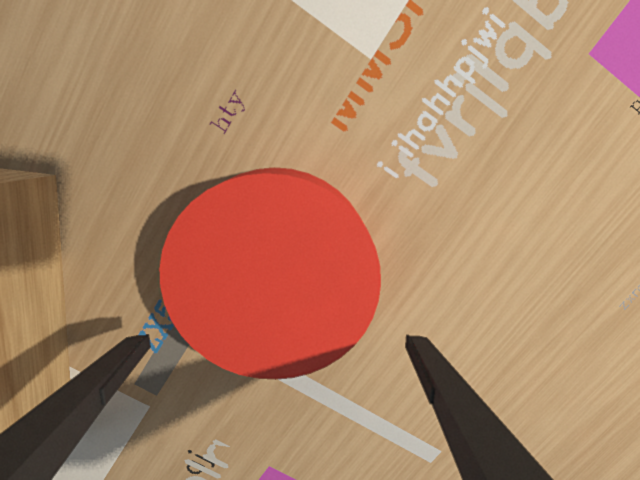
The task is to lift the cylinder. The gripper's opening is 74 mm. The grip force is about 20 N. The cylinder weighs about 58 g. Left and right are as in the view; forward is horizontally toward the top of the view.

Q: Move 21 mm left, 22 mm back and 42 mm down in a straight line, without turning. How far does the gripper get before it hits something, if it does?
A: About 30 mm
